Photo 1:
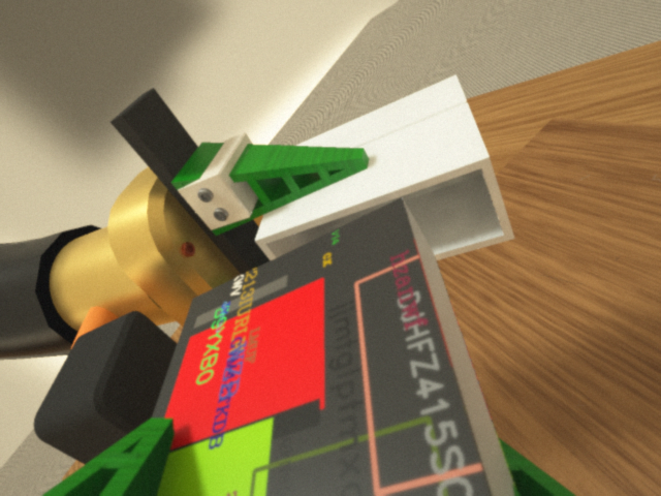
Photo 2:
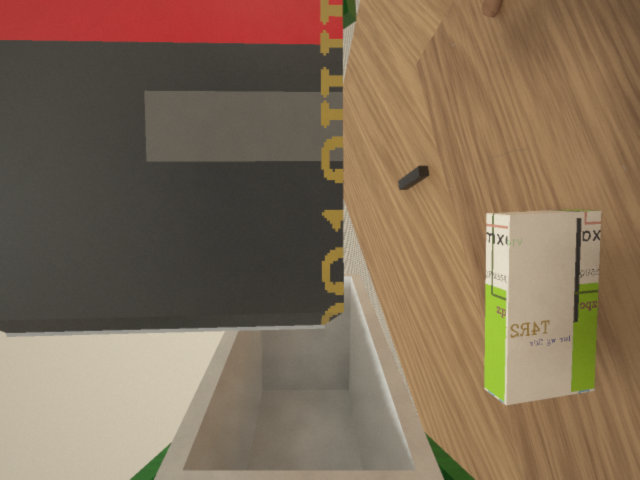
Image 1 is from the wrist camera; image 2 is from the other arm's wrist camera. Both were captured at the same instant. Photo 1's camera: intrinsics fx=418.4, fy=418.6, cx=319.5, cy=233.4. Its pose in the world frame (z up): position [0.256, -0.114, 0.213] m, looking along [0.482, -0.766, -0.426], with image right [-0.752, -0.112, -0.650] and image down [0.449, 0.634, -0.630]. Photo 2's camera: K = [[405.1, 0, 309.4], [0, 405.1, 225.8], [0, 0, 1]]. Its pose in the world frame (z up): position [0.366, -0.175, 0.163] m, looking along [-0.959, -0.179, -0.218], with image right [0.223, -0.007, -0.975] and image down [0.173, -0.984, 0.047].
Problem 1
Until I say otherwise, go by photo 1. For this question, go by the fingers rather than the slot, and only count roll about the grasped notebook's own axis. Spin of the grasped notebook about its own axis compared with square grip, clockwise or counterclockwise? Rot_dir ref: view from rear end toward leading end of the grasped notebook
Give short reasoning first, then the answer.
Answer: Across its leading end, its midline runs from [219, 316] to [416, 226]
Square in the fingers, that would run from [194, 275] to [424, 276]
So it's rolled about 31° counterclockwise
Answer: counterclockwise

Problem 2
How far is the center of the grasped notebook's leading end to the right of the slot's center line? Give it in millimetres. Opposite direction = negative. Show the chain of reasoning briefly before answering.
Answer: Leading end at [309, 275], slot at [378, 239]
Gap along the axis ≈ 16.7 mm
Pushed straight in, it lands at [316, 234]
Its miss has a component of 62.3 px left
Scale that way ≈ 3.5 px/mm
Offset = 62.3 / 3.5 = 17.8 mm
Answer: -17.8

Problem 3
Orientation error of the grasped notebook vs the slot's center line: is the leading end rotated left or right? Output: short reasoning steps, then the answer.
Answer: Leading end at [309, 275]
50 mm back along its center line: [302, 483]
If it were straight, that would be at [271, 490]
The difference has a component of 31.5 px right
At about 6.09 px/mm, that's 31.5 / 6.09 = 5.2 mm
Its rear end leans asin(5.2 / 50) = 6° that way, so its leading end points left
Answer: left

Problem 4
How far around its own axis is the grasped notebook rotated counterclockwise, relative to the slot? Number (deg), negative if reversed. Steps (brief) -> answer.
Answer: Across its leading end, its midline runs from [219, 316] to [416, 226]
Matched to the slot, that would run from [215, 312] to [419, 232]
So it's rolled about 3° counterclockwise
Answer: 3

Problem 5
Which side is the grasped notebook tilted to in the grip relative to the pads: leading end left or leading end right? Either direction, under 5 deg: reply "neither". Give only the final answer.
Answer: neither

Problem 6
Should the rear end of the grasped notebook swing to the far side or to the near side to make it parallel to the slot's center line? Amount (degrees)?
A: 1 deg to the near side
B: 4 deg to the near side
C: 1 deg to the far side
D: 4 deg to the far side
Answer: D

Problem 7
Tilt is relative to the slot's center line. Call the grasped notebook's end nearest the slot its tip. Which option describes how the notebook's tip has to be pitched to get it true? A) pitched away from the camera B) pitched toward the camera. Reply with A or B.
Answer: B
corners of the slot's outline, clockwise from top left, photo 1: [265, 243], [481, 168], [503, 235], [302, 292]
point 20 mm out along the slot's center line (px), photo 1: [378, 291]
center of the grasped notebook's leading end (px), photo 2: [233, 261]
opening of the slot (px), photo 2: [303, 330]
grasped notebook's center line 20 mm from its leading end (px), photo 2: [230, 104]
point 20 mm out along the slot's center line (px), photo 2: [303, 217]
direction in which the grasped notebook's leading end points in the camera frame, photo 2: [0.01, 1.00, 0.05]
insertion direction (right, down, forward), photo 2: [0.00, 0.98, 0.18]
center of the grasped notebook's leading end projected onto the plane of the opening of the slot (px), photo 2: [238, 379]

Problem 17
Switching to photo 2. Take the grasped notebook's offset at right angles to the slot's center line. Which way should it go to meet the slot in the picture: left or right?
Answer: Right

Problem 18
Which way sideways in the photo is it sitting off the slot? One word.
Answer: left
